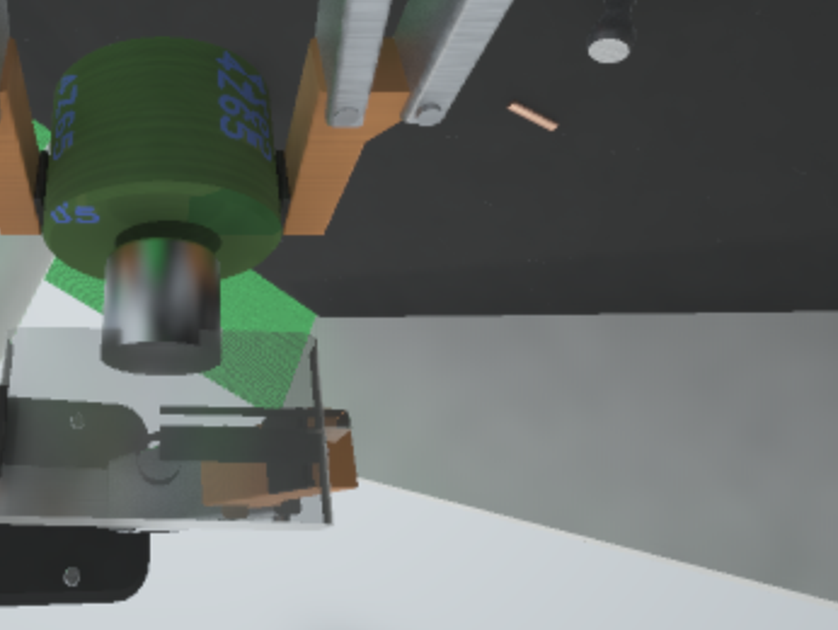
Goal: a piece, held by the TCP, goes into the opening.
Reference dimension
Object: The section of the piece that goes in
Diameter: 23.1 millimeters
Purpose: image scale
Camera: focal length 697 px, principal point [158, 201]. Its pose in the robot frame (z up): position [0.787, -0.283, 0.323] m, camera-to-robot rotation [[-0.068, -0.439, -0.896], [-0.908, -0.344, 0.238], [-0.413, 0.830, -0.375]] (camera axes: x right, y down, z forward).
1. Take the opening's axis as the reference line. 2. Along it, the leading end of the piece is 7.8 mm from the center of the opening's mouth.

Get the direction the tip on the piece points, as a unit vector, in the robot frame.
[-0.05, 0.40, -0.92]

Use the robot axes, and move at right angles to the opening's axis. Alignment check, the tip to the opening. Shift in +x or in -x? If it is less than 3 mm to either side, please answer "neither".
-x

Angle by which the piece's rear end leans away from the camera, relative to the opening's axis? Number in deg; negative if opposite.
-1

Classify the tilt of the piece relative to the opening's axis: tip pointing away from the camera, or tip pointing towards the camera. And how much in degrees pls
Away, 1 degree

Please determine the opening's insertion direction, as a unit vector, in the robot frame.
[-0.03, 0.42, -0.91]

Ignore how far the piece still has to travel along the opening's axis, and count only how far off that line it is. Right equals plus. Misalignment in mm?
-1.1 mm

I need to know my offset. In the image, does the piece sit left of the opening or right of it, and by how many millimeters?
Left of it, 1.1 mm

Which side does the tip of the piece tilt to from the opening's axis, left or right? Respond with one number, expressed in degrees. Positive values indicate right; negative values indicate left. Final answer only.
+1

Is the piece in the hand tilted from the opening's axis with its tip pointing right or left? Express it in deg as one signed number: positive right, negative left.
+1

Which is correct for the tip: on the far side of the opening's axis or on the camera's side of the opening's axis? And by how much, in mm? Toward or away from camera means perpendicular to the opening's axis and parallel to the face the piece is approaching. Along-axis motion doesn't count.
Camera's side, 8.9 mm

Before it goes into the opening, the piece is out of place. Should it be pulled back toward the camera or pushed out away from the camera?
Pushed out

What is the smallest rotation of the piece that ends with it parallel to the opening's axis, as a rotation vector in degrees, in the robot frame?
[1, -1, 0]

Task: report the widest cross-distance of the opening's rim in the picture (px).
107 px

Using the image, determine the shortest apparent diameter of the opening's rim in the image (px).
45 px

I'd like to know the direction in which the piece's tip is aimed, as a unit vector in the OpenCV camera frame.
[0.02, -0.88, 0.48]

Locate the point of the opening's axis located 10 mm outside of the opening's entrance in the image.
[168, 287]

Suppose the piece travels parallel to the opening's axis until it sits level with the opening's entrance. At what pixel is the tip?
[162, 226]
